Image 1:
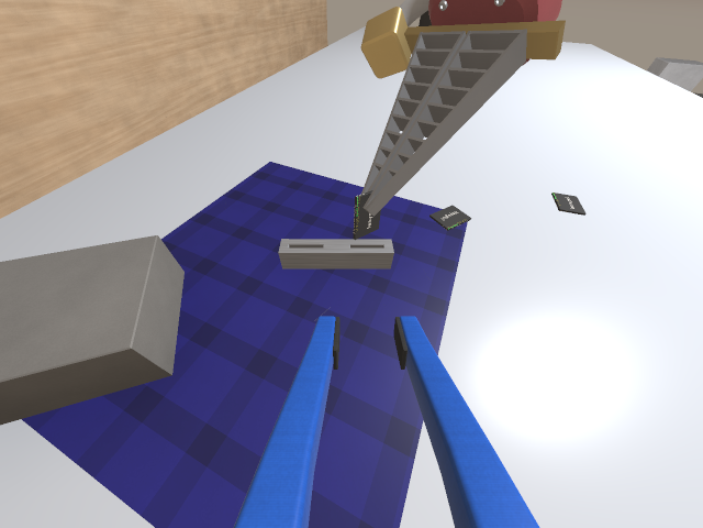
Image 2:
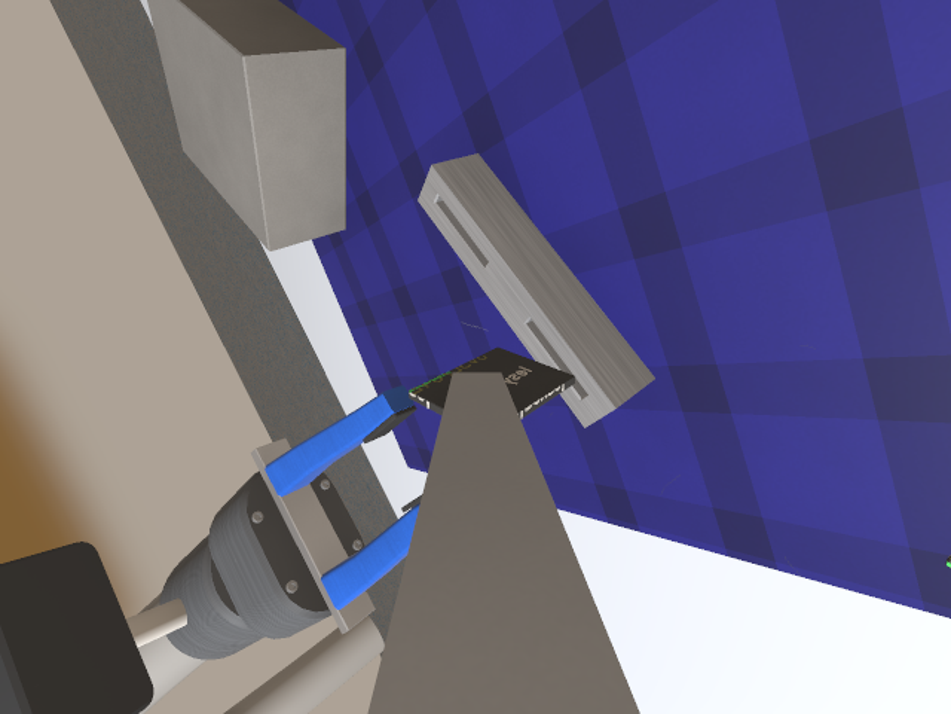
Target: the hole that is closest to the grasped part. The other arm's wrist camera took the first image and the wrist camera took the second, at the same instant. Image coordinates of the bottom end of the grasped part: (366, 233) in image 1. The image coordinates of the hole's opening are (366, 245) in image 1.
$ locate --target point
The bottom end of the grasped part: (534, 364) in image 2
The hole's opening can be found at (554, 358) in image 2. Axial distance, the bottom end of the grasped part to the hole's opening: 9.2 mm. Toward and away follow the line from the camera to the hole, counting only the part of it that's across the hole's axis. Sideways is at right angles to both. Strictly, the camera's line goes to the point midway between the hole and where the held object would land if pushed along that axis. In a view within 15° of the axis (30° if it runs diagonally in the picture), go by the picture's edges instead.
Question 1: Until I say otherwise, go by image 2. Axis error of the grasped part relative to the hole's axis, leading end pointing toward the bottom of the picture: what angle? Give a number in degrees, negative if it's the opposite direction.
+0.9

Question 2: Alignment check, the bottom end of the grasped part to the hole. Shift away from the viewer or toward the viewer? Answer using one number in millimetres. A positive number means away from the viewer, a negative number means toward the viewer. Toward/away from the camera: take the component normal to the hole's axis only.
+3.0

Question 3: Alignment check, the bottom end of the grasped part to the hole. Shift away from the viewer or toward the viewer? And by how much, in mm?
Away, 3.0 mm

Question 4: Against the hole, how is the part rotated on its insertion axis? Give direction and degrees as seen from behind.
Anticlockwise 39.3°

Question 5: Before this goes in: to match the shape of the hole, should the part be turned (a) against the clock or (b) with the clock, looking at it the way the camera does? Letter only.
b

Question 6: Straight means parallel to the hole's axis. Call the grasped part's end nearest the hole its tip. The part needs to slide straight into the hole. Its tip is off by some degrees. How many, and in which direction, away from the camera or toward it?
9.4 degrees, away from the camera.

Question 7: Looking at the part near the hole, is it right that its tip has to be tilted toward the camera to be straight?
Yes

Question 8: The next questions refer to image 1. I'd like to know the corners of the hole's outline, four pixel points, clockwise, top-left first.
(350, 244), (383, 244), (383, 247), (350, 247)

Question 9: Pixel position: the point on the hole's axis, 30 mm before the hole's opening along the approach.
(370, 213)

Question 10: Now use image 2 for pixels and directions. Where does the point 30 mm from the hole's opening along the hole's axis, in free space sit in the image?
(471, 408)

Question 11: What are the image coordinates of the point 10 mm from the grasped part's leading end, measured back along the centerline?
(510, 377)

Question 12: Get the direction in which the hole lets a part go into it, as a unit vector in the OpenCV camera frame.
[0.75, -0.38, 0.54]

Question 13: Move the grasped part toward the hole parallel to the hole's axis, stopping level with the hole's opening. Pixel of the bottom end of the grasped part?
(558, 350)

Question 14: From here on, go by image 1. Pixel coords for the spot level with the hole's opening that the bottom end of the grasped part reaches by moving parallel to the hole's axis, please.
(365, 243)
